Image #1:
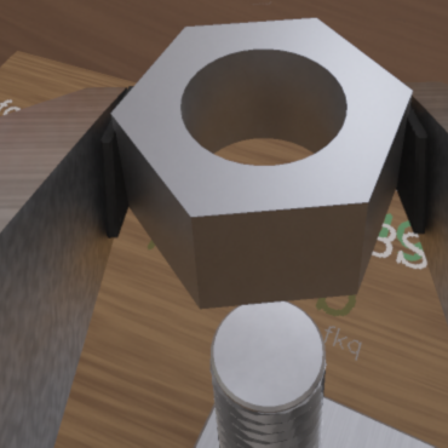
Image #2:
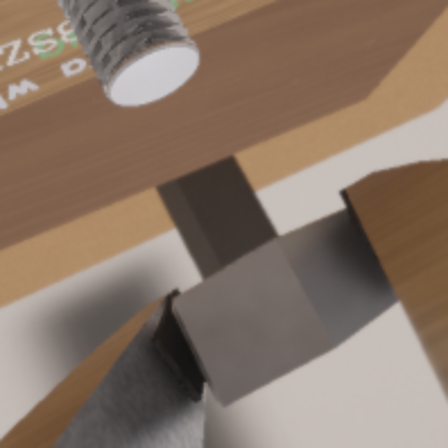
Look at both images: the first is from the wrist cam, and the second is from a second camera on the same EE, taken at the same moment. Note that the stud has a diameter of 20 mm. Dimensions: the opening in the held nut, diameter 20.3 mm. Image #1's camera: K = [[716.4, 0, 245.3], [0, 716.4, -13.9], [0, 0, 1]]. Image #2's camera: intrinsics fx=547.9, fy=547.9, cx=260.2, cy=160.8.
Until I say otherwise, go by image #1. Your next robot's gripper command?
It's lined up and straight, so slide it straight on.
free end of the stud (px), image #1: x=267, y=349
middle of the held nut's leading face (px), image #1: x=264, y=193
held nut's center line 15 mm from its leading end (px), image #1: x=263, y=113
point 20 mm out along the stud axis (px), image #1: x=266, y=278
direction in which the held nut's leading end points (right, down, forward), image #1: [0.02, 0.82, 0.57]
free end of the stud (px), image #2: x=155, y=77
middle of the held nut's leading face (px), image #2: x=256, y=260
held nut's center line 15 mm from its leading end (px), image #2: x=298, y=340
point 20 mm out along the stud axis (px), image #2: x=204, y=166
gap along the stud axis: 39 mm
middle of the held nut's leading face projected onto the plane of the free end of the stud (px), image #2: x=156, y=77
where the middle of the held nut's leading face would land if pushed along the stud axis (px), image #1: x=267, y=349
